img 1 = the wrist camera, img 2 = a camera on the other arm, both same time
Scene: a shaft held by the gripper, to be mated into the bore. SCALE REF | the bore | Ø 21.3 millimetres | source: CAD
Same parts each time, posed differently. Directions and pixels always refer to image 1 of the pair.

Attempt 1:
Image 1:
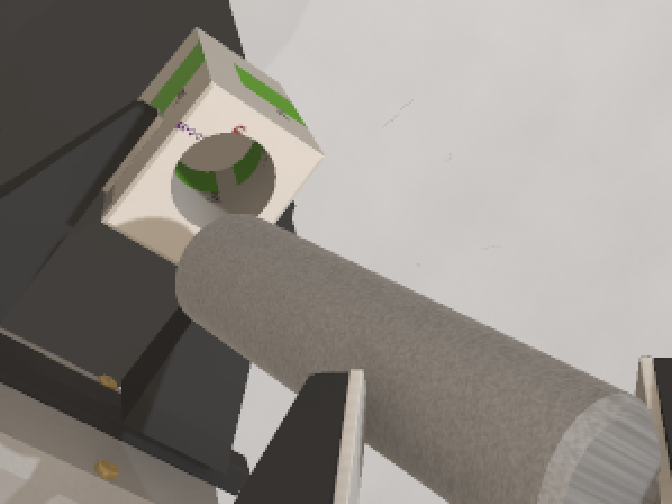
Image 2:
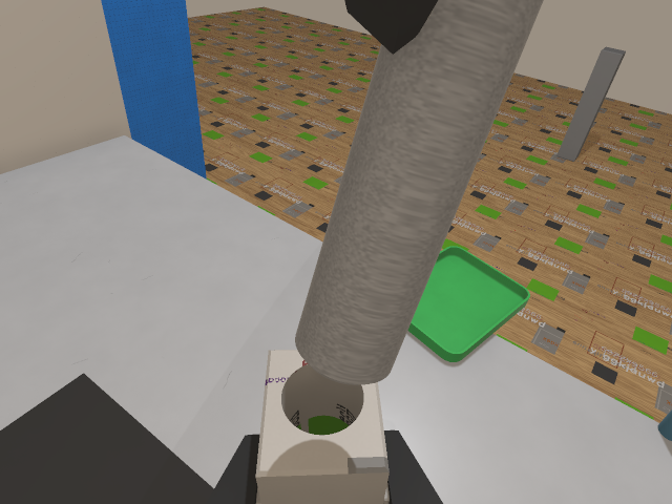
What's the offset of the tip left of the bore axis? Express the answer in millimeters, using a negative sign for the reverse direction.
3
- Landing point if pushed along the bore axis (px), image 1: (217, 221)

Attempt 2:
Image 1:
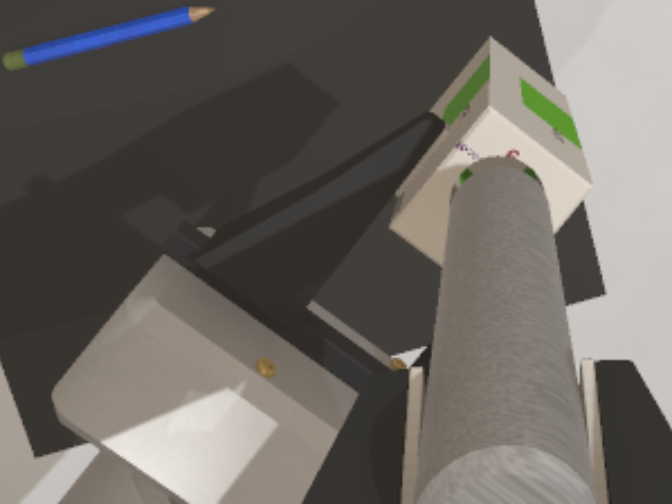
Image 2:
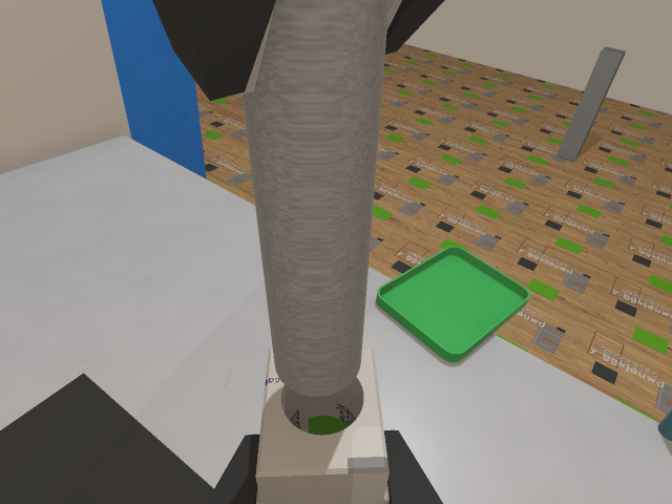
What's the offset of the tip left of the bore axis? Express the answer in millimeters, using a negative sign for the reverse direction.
0
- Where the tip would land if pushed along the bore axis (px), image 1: (499, 193)
